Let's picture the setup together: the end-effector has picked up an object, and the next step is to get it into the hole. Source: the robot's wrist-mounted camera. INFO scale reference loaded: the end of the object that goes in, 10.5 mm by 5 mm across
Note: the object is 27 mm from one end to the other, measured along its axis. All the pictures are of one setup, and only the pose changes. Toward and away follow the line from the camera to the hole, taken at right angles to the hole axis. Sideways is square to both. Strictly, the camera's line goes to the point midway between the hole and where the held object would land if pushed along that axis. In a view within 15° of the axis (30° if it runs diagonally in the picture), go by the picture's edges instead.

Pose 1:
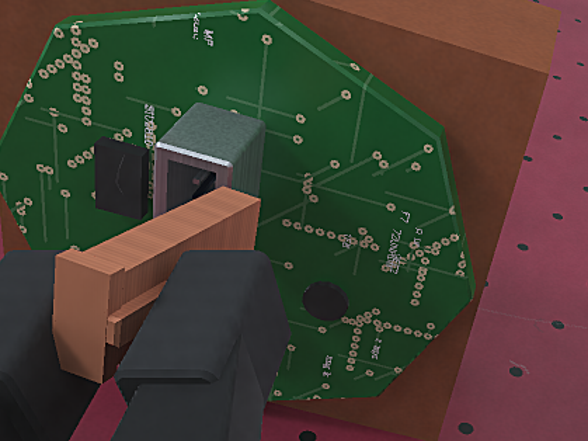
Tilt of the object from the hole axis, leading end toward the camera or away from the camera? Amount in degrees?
5 deg away

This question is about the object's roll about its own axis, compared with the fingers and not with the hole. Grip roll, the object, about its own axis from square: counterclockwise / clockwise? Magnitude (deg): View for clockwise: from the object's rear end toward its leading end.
16 deg clockwise

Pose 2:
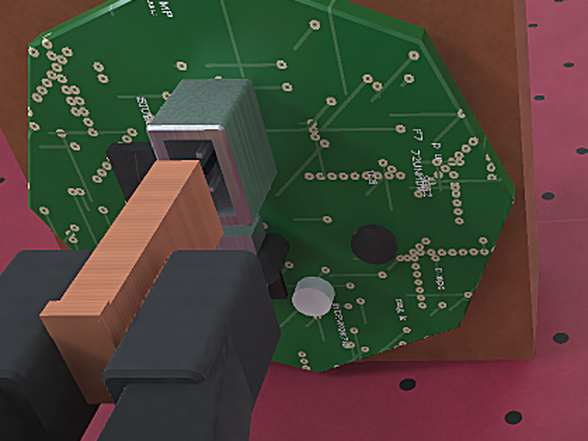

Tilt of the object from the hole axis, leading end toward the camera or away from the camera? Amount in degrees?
0 deg

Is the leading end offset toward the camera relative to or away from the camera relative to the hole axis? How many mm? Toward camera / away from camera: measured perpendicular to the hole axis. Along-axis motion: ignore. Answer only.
0.1 mm away

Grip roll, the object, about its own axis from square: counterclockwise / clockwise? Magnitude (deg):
1 deg counterclockwise

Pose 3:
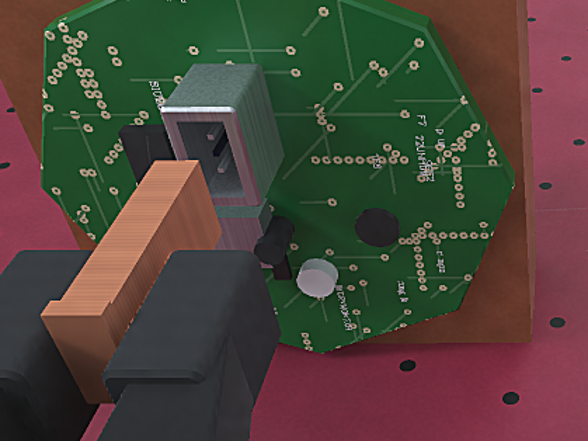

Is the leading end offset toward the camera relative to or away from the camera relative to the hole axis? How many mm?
0.0 mm

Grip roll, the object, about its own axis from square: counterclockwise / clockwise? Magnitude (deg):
0 deg
